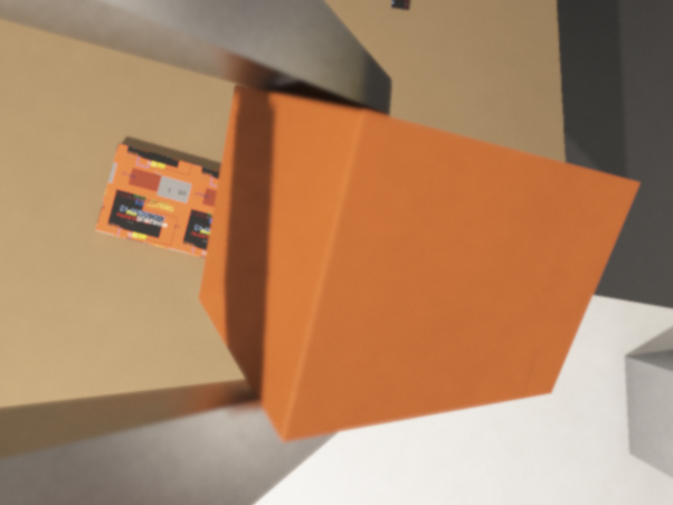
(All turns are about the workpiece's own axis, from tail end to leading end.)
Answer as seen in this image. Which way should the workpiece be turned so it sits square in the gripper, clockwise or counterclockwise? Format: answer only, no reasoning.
counterclockwise
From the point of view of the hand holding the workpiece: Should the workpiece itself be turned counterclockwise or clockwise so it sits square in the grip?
counterclockwise
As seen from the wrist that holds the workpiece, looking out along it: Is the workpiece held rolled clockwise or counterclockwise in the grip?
clockwise
